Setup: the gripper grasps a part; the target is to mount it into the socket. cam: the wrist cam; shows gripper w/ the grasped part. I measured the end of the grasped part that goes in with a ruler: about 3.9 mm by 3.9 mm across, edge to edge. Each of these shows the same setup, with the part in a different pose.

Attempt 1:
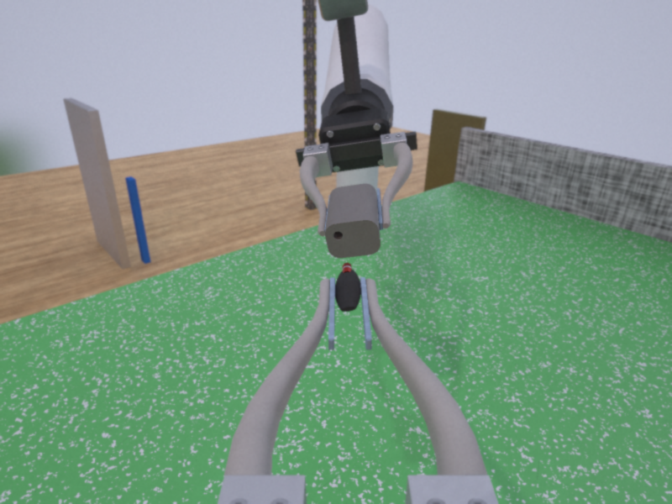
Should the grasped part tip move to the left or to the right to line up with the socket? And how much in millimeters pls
5.1 mm left
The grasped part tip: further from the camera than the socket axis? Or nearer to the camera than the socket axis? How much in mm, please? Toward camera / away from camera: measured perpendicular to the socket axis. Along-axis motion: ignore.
1.1 mm nearer
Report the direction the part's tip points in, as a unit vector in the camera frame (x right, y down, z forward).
[0.00, -0.45, 0.89]

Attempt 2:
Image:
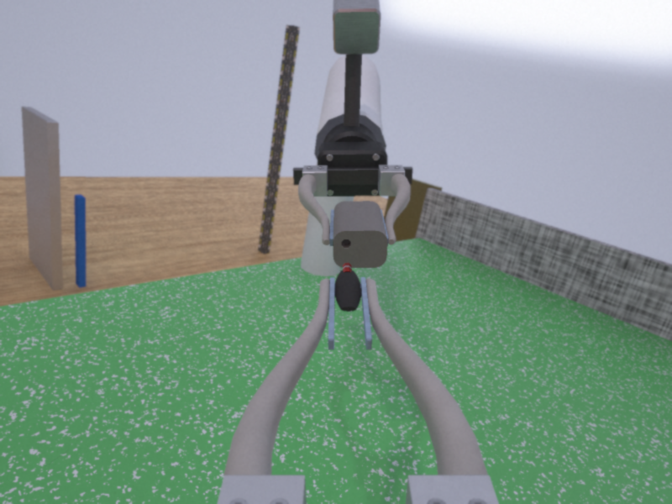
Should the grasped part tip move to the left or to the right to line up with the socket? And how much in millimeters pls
0.0 mm
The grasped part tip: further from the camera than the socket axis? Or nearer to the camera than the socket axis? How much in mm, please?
0.0 mm
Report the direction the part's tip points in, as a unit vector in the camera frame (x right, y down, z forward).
[0.00, -0.45, 0.89]

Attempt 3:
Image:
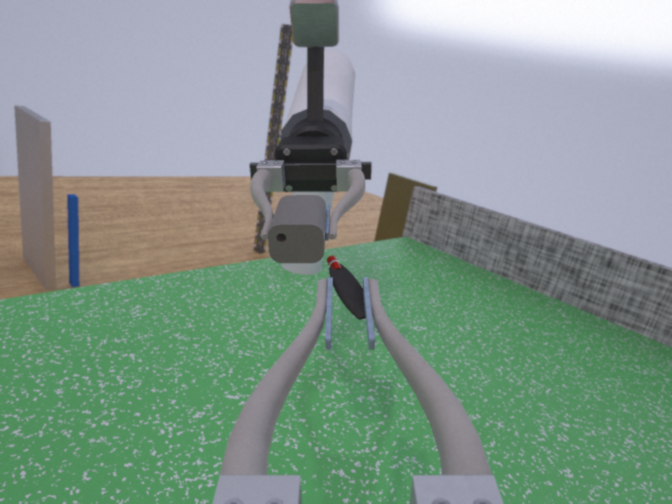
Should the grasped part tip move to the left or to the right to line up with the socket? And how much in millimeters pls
23.3 mm left
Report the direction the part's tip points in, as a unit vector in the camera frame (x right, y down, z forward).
[-0.40, -0.66, 0.63]

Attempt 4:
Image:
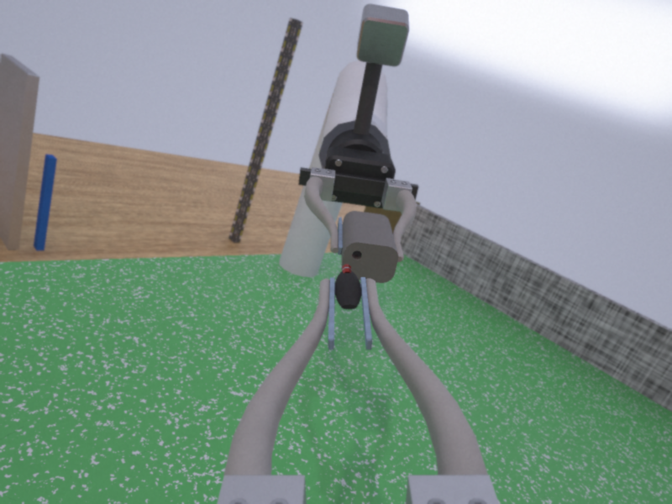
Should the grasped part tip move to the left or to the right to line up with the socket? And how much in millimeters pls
5.1 mm right
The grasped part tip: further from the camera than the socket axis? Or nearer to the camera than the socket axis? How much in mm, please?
3.7 mm nearer
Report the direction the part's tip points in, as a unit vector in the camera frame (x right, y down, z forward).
[-0.01, -0.40, 0.92]

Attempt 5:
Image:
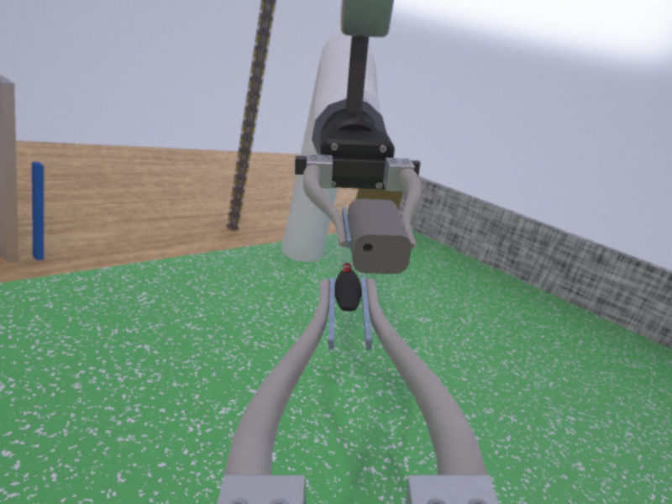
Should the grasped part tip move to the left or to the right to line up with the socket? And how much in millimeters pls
10.6 mm right
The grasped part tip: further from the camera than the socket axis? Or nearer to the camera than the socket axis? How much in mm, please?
2.1 mm further
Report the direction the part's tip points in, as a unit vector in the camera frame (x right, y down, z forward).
[0.00, -0.45, 0.89]

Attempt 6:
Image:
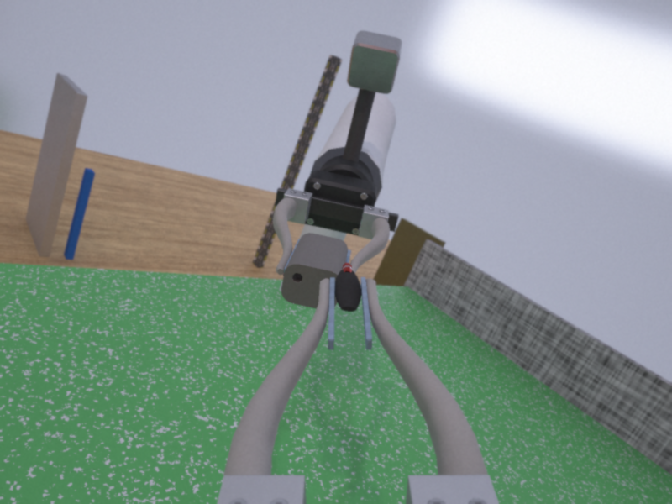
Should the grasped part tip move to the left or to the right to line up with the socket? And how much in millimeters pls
19.8 mm left
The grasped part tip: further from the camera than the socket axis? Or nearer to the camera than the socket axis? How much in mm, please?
12.5 mm nearer
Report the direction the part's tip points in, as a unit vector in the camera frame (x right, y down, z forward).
[0.00, -0.45, 0.89]

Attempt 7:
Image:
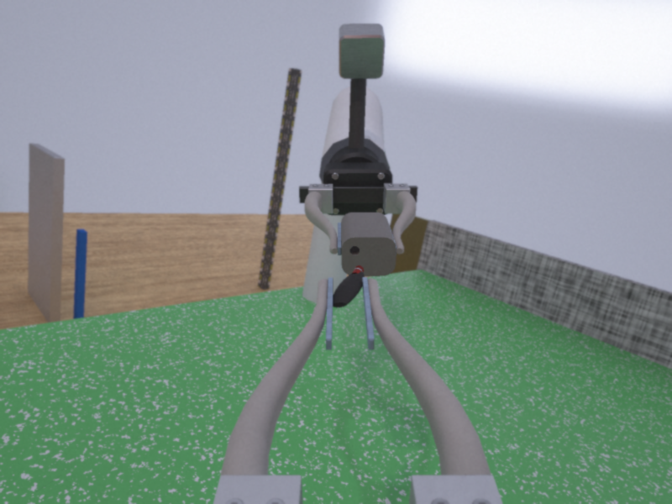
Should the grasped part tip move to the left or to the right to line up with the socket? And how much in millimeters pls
1.4 mm left
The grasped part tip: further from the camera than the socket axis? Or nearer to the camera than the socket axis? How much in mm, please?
0.5 mm further
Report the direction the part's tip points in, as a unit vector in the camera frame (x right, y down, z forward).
[0.27, -0.36, 0.89]

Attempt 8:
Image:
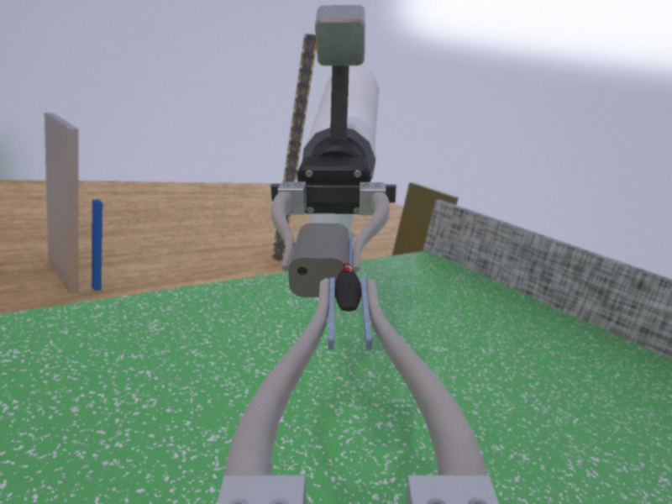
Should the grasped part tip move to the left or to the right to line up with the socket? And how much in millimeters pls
19.3 mm left
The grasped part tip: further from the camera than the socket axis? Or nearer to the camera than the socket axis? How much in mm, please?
7.0 mm nearer
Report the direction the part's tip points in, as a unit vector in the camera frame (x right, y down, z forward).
[0.00, -0.45, 0.89]
